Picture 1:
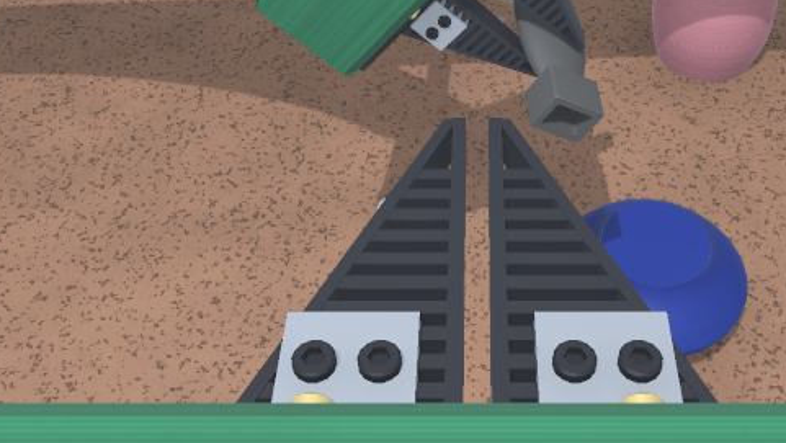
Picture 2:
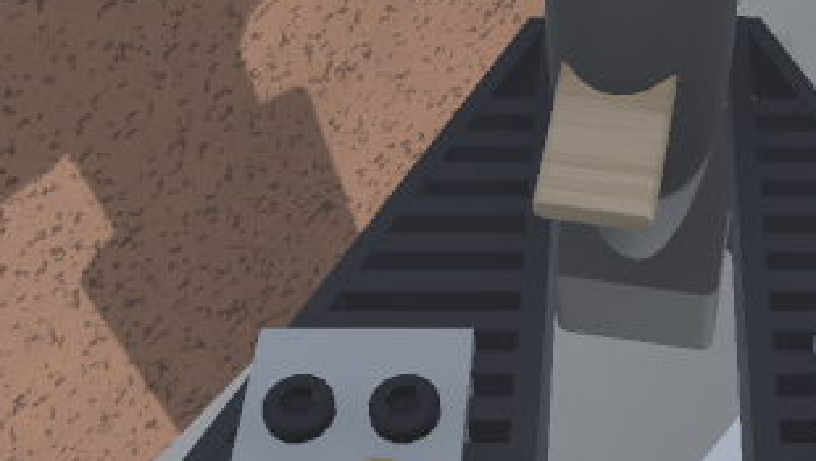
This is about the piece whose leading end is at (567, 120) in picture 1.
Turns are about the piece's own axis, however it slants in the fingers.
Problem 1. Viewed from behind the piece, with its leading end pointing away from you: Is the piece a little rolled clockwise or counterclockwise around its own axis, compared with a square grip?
clockwise

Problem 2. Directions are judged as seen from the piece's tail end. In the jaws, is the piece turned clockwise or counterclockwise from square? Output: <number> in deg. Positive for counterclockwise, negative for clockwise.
-9

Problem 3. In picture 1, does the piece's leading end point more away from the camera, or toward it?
toward

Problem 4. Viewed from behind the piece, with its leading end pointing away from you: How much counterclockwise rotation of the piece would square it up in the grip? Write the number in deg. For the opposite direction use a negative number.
+9
